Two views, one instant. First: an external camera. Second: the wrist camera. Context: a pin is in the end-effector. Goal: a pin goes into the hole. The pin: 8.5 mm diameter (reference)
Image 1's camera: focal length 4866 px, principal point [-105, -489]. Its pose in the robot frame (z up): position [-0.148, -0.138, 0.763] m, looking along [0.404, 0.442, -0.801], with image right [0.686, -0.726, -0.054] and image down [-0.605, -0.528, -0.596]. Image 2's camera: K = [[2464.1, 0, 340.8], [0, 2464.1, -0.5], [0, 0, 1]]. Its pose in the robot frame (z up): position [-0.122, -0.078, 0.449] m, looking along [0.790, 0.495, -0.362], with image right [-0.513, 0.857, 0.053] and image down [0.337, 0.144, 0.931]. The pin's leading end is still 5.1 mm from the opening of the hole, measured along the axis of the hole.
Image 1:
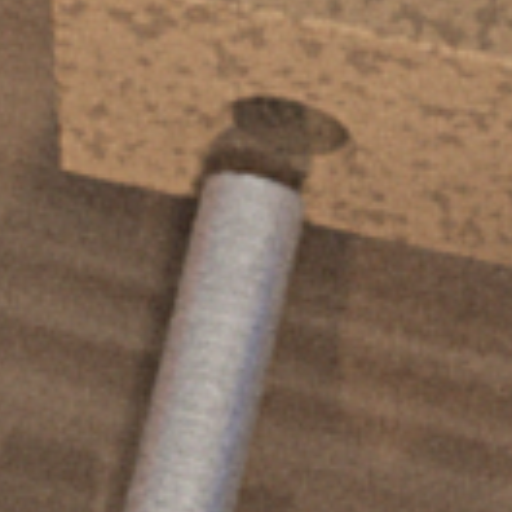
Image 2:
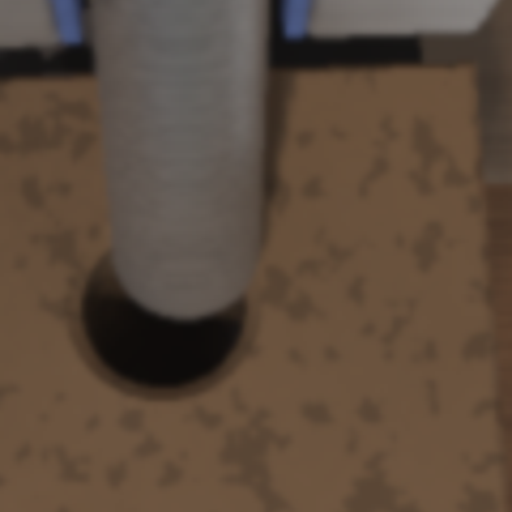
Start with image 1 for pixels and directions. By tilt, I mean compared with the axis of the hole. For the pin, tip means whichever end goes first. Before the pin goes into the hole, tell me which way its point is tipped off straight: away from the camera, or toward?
Toward
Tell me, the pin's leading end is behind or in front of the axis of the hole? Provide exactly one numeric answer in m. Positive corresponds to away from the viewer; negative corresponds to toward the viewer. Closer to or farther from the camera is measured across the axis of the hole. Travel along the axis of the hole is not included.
0.0020
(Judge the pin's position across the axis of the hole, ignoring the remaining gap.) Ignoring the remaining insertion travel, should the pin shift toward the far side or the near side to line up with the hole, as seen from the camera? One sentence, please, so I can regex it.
It should shift toward the near side.
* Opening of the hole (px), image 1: [286, 134]
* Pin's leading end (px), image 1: [255, 194]
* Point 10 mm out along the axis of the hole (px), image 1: [259, 240]
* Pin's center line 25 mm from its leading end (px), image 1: [184, 485]
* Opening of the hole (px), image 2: [163, 303]
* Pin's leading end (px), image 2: [186, 249]
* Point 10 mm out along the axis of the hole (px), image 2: [160, 258]
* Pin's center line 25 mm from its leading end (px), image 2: [181, 37]
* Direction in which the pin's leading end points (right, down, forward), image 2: [-0.04, 0.50, 0.86]
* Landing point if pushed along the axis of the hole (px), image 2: [187, 272]
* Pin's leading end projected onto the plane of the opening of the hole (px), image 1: [269, 141]
